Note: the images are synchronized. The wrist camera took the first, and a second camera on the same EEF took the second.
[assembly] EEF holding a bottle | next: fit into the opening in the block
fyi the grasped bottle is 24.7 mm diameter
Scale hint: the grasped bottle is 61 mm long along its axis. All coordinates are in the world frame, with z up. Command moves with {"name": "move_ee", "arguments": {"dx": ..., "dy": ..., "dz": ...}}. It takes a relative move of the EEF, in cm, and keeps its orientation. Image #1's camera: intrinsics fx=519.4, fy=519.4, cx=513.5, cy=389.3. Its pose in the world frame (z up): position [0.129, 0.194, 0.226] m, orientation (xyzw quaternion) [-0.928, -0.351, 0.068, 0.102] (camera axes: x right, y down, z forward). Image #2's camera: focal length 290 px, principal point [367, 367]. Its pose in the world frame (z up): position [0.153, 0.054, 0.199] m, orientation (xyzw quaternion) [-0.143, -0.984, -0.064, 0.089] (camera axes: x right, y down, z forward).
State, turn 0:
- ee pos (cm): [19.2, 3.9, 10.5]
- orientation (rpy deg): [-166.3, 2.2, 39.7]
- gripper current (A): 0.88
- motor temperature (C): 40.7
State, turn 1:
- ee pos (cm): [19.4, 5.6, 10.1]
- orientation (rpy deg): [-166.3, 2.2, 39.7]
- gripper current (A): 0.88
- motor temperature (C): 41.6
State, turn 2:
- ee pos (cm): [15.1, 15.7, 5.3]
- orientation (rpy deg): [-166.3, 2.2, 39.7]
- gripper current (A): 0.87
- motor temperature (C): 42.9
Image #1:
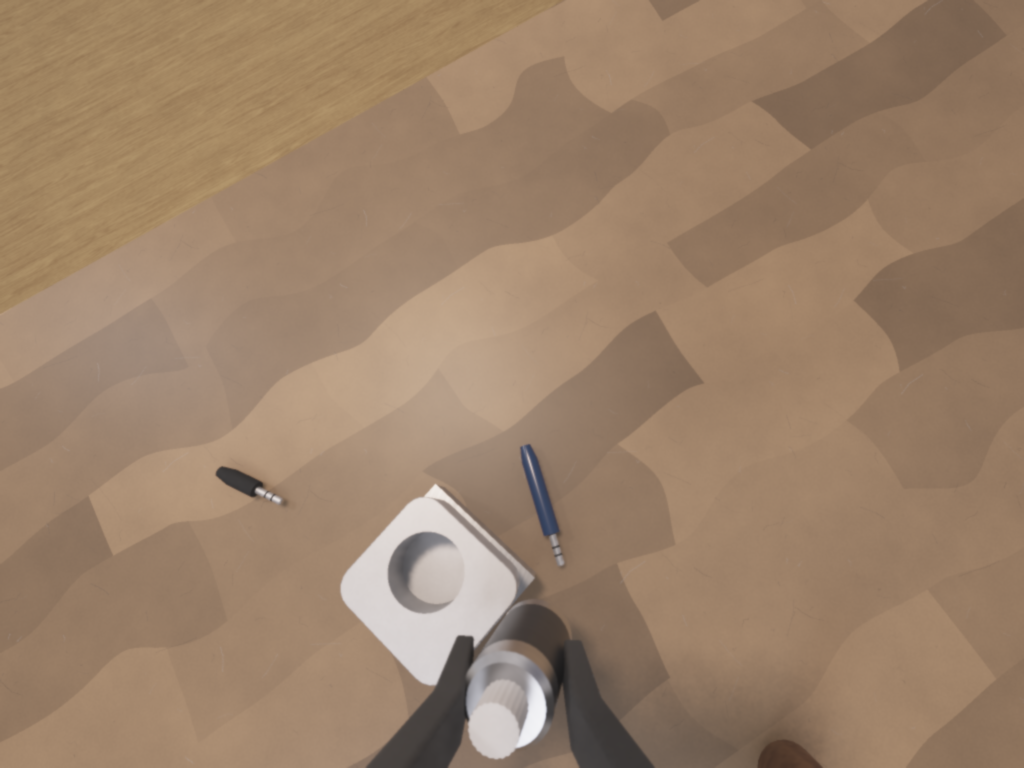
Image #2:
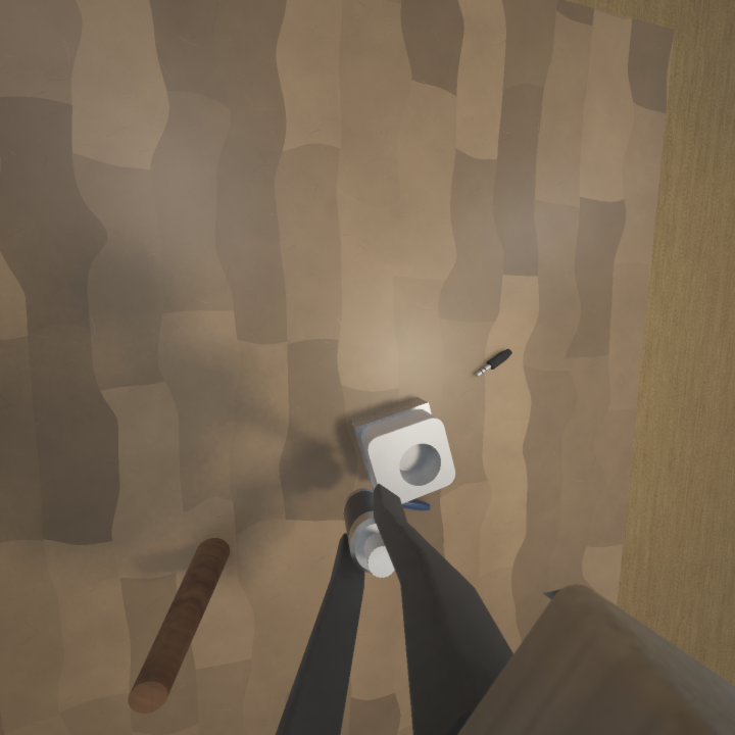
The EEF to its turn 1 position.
{"name": "move_ee", "arguments": {"dx": 4.3, "dy": -10.1, "dz": 4.8}}
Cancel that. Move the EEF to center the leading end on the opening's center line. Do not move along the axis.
{"name": "move_ee", "arguments": {"dx": -4.3, "dy": -1.2, "dz": 0.0}}
